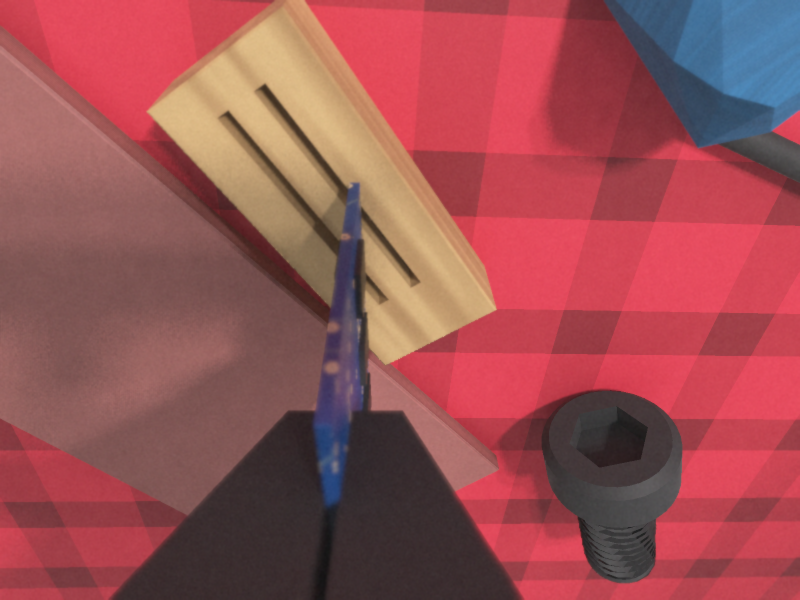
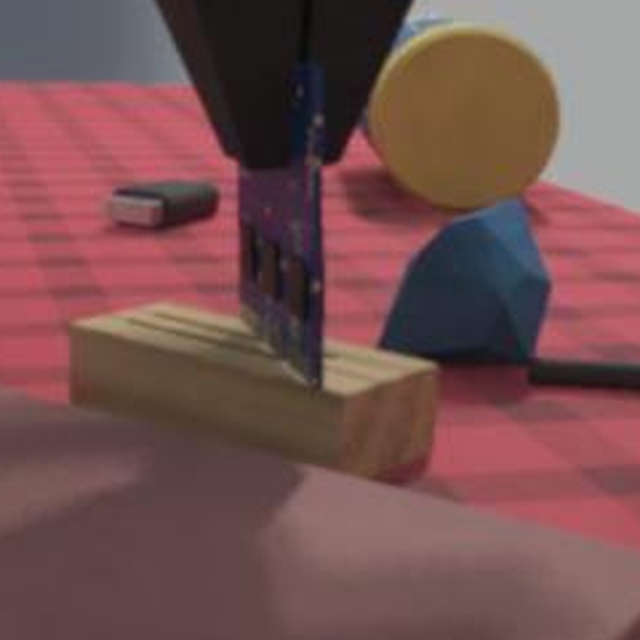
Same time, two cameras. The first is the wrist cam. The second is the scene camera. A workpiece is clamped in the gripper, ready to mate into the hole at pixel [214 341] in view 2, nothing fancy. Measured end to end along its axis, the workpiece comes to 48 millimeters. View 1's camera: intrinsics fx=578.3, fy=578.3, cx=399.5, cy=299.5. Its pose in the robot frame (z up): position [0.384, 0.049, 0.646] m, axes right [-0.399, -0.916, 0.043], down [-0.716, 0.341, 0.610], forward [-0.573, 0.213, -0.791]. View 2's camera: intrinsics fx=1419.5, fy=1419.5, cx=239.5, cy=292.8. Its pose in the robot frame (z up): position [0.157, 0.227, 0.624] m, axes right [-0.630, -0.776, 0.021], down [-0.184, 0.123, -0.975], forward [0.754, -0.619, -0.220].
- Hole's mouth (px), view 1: (312, 219)
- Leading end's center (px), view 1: (360, 288)
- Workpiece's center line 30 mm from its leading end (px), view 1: (348, 419)
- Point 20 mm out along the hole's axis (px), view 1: (301, 291)
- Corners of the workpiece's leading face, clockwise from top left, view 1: (349, 183), (359, 183), (368, 370), (360, 370)
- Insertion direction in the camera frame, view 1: [-0.04, -0.61, 0.79]
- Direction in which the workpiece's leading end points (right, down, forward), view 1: [0.00, -0.62, 0.78]
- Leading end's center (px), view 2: (278, 352)
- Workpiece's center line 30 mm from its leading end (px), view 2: (276, 172)
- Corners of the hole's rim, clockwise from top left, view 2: (124, 321), (133, 319), (314, 364), (305, 367)
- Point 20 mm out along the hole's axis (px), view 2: (216, 228)
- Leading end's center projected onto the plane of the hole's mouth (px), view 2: (277, 360)
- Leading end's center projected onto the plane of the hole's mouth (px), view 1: (360, 284)
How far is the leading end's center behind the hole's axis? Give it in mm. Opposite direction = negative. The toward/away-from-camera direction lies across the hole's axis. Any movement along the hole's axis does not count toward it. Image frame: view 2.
-11.0
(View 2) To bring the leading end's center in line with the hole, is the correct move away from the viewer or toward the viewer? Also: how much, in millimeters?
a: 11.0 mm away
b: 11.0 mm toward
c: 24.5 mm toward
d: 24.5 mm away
a
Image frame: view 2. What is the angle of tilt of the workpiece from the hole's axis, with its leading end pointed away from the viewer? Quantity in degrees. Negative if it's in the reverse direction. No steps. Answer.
1.4
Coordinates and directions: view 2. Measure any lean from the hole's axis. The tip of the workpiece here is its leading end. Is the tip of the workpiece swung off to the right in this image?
Yes.
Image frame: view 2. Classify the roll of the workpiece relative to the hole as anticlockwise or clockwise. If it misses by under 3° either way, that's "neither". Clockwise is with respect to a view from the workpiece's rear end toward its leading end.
Clockwise
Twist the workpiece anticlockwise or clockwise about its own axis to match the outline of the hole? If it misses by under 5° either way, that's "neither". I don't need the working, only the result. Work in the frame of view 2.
Anticlockwise
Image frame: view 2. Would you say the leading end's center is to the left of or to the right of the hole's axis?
Right
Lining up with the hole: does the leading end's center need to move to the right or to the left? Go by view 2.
Left
